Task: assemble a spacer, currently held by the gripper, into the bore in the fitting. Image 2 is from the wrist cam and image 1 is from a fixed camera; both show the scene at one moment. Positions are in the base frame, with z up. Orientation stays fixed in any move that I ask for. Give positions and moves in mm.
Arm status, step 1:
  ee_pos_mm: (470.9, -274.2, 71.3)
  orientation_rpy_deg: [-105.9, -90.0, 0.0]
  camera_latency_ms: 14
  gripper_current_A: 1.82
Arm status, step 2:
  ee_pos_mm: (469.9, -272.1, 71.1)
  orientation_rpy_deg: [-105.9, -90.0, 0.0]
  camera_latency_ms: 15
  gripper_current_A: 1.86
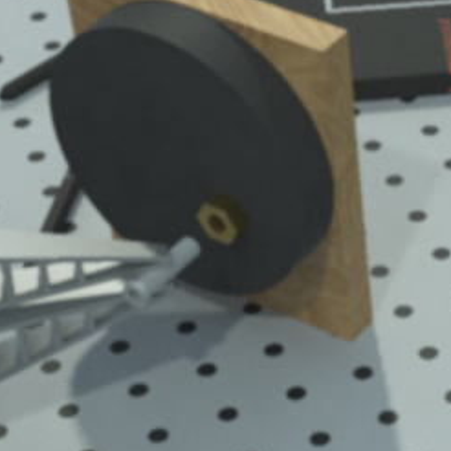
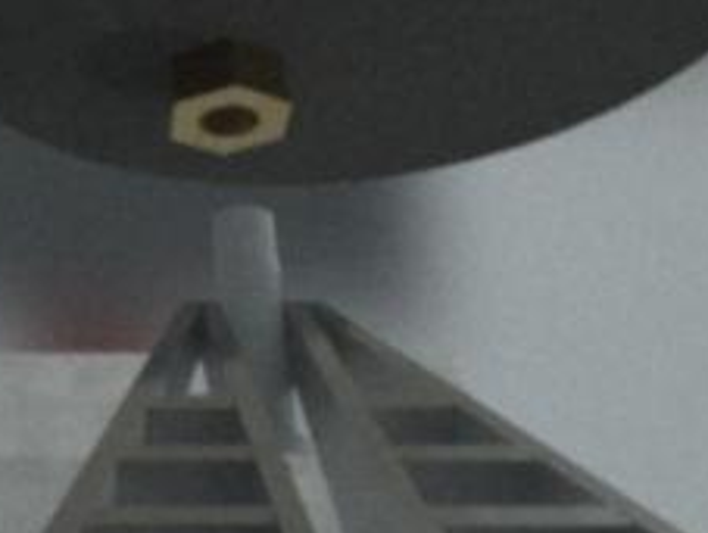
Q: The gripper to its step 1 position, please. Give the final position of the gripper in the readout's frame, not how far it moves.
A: (470.9, -274.2, 71.3)

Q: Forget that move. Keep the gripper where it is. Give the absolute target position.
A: (469.9, -272.1, 71.1)

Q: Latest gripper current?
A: 1.86 A
